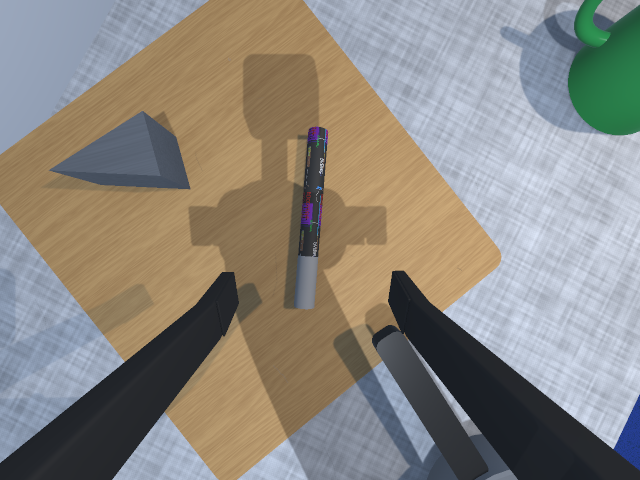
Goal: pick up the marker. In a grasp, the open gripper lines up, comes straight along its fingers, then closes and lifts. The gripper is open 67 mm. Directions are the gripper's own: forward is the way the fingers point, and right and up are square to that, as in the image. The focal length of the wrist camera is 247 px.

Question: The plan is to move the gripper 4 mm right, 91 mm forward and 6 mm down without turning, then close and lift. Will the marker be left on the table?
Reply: No

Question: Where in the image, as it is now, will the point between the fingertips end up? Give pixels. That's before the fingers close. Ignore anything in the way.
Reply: (319, 226)
